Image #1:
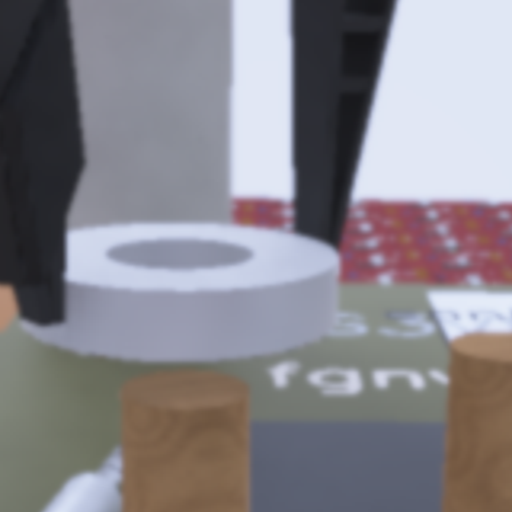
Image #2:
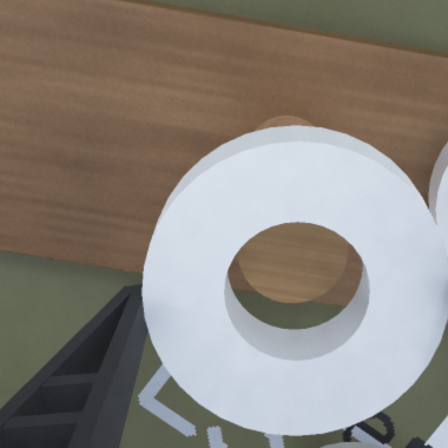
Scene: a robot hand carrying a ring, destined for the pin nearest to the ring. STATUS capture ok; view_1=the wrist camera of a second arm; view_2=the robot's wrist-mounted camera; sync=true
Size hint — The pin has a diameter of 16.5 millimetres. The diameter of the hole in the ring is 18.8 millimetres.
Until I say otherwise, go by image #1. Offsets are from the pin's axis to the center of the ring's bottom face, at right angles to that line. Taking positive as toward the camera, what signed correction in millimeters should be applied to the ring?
+1.3 mm
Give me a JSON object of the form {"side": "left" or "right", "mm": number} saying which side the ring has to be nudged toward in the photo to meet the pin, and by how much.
{"side": "right", "mm": 0.7}
